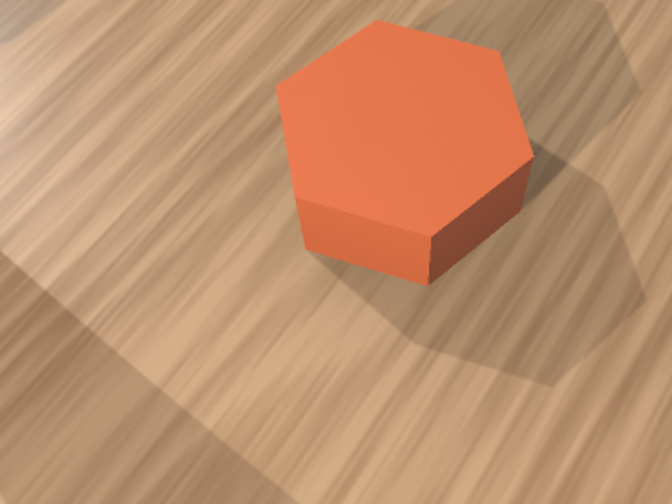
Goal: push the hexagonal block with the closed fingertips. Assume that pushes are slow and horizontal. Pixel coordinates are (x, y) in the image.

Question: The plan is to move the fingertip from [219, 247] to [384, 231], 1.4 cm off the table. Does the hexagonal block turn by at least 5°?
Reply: Yes.
